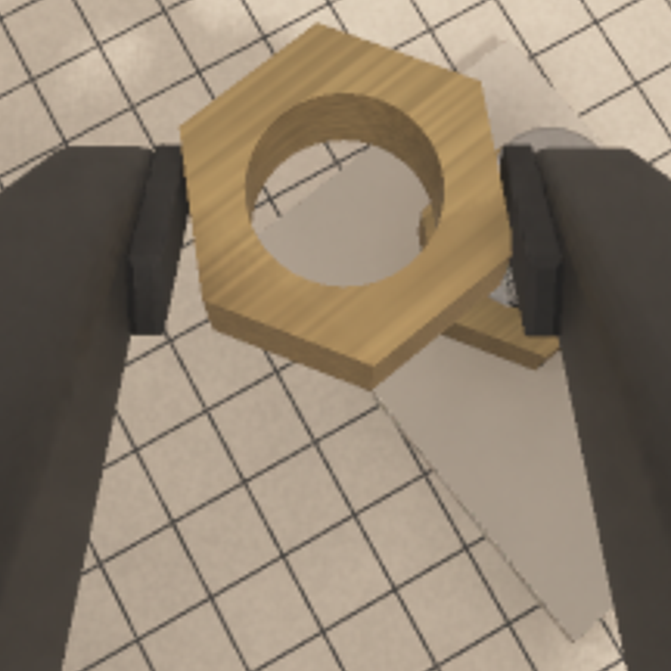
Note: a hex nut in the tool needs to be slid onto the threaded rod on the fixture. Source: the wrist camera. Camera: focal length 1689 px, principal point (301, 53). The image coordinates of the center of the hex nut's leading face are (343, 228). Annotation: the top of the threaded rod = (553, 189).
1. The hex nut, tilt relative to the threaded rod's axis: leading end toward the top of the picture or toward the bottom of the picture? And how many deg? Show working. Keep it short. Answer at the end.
Leading end at (343, 228)
10 mm back along its center line: (344, 188)
If it were straight, that would be at (343, 192)
The difference has a component of 3.7 px toward the top of the picture
At about 15.75 px/mm, that's 3.7 / 15.75 = 0.2 mm
Its upper end leans asin(0.2 / 10) = 1° that way, so its leading end points toward the bottom of the picture
Final answer: 1 degree down
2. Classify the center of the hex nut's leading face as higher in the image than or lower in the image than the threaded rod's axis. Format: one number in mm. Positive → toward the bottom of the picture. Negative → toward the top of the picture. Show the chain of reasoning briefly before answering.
Leading end at (343, 228), threaded rod at (553, 189)
Gap along the axis ≈ 32.9 mm
Pushed straight on, it lands at (342, 312)
Its miss has a component of 121.8 px toward the bottom of the picture
Scale that way ≈ 11.36 px/mm
Offset = 121.8 / 11.36 = 10.7 mm
Final answer: 10.7
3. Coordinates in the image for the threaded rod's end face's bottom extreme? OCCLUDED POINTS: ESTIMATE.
(557, 254)
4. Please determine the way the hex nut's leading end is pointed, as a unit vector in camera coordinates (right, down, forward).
[0.02, 0.34, 0.94]
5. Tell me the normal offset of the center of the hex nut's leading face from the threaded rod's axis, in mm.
21.4
